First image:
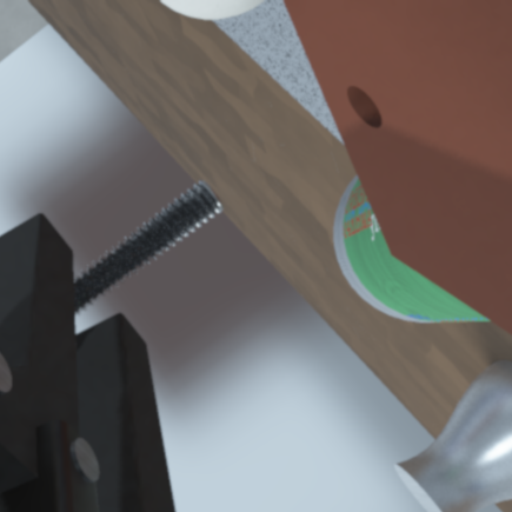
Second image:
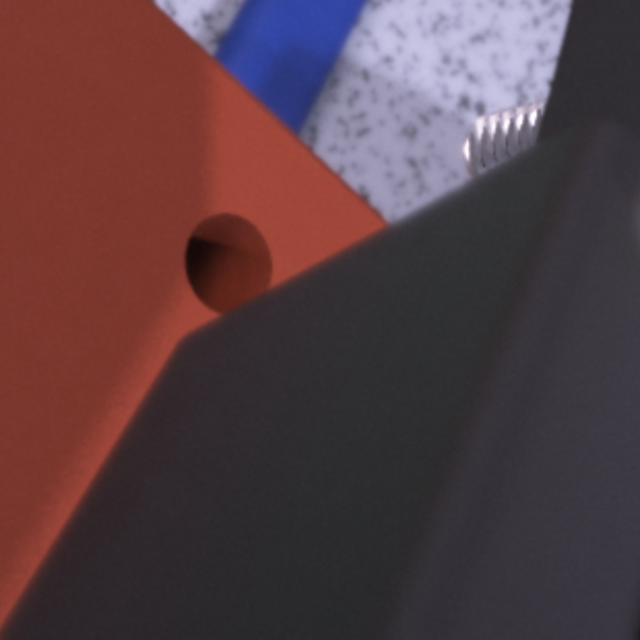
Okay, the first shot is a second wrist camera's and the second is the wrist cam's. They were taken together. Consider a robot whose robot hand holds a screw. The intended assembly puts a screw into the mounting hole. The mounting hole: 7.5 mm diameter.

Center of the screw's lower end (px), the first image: (212, 194)
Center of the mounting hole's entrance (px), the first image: (364, 107)
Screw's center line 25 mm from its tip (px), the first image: (82, 291)
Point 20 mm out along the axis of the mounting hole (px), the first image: (251, 190)
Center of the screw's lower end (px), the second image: (494, 156)
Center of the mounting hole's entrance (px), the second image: (229, 264)
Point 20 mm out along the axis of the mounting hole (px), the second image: (416, 218)
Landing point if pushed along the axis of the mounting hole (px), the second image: (264, 216)
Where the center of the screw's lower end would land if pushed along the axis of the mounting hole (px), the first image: (343, 96)
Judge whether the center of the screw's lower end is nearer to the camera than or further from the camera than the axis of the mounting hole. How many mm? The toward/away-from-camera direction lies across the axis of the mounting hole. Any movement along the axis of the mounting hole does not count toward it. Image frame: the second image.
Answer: Further, 4.0 mm
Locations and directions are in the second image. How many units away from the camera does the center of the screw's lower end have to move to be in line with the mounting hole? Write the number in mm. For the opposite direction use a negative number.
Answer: -4.0
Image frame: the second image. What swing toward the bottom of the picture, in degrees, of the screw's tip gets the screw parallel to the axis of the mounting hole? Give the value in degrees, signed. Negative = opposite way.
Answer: +1
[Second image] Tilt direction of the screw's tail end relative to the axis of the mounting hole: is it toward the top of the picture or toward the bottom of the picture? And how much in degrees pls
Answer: Down, 1°
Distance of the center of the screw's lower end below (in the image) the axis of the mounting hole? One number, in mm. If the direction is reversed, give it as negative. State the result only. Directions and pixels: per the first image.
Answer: -3.1
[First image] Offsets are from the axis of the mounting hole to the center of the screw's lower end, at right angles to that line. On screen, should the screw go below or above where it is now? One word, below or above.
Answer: below
